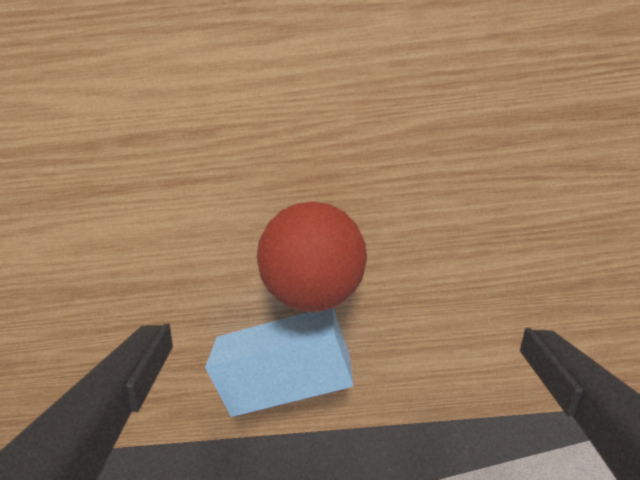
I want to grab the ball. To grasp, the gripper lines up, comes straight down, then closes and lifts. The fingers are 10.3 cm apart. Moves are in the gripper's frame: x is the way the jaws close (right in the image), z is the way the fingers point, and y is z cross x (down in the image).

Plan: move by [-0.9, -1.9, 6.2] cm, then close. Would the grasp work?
No.
